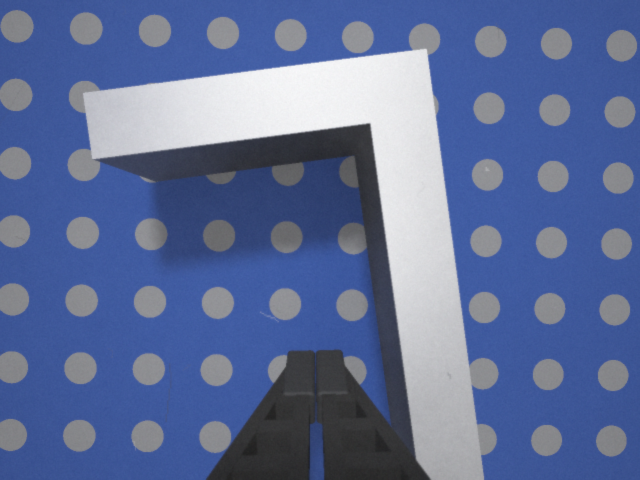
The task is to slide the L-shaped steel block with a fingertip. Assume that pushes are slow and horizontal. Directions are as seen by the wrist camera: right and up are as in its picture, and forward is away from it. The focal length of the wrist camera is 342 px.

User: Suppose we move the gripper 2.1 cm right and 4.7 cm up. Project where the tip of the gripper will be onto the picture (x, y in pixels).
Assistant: (385, 201)

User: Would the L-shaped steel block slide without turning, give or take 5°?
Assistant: No
